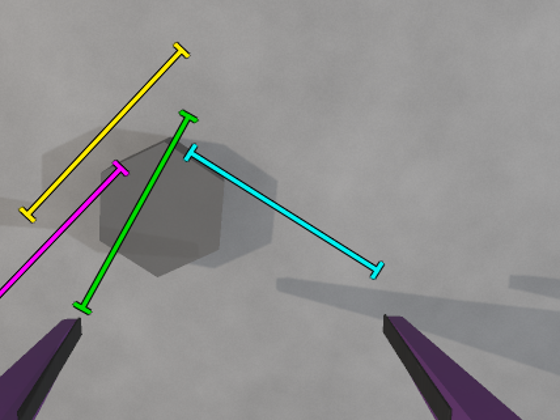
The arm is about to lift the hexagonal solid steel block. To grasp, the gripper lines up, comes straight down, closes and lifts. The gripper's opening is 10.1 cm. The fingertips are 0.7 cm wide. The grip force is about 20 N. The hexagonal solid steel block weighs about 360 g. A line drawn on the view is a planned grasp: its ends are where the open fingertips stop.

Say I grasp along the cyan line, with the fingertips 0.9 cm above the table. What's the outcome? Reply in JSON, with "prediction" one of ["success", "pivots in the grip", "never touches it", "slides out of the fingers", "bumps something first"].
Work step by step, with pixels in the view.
Open fingertips: (190, 152) and (377, 270)
Way in: a finger hits the hexagonal solid steel block at (184, 162).
Answer: {"prediction": "bumps something first"}
